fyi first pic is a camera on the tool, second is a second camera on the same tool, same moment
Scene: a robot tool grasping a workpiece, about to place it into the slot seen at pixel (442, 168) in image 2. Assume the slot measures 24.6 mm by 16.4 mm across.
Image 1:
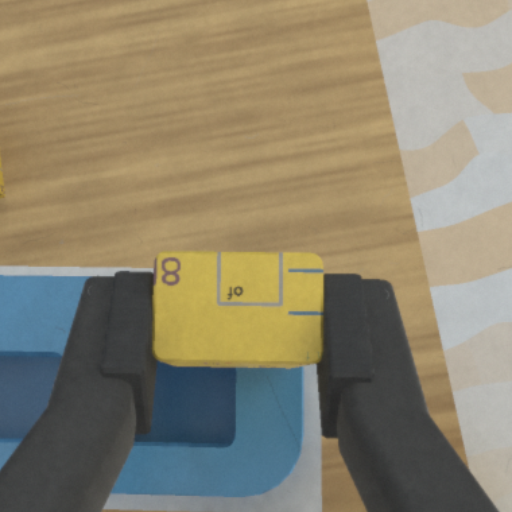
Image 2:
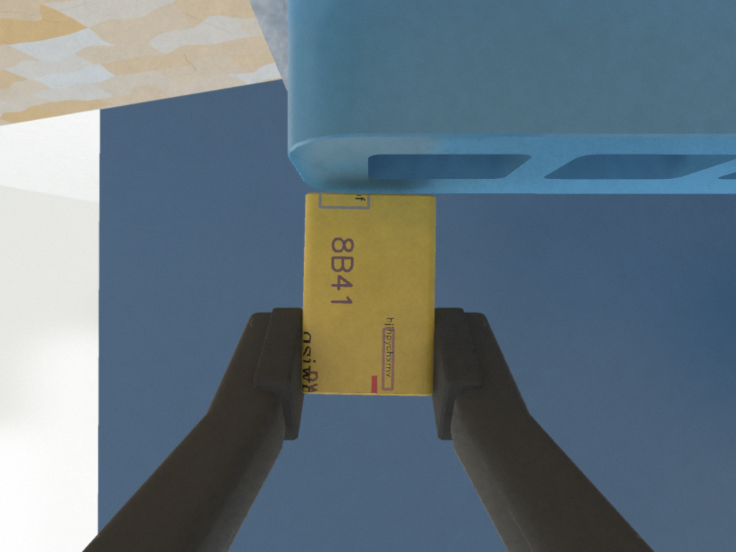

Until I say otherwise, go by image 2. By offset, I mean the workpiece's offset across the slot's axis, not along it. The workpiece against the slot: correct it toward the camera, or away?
toward the camera
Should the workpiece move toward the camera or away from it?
toward
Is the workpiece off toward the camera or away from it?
away
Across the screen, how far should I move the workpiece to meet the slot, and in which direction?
13 mm to the right
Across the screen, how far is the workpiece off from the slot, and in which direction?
13 mm to the left
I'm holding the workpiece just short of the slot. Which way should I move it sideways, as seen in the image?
Right.
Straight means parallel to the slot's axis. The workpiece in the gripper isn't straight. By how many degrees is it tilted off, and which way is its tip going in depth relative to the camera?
2°, tip away from the camera
